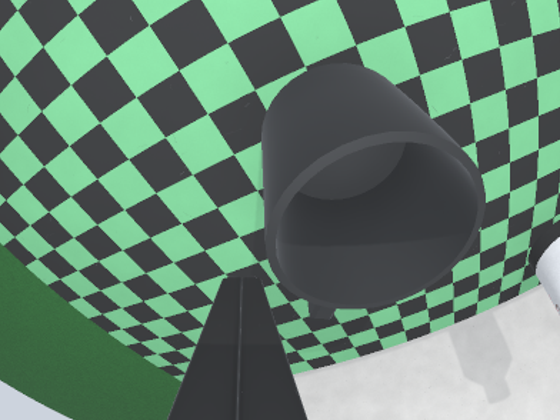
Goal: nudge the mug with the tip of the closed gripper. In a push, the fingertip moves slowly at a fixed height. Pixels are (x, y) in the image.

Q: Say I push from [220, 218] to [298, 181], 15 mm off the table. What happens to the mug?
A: It slides along with almost no turn.

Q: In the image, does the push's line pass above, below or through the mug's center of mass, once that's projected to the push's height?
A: Through it

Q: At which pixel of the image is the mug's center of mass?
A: [349, 180]

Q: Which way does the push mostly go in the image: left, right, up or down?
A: right
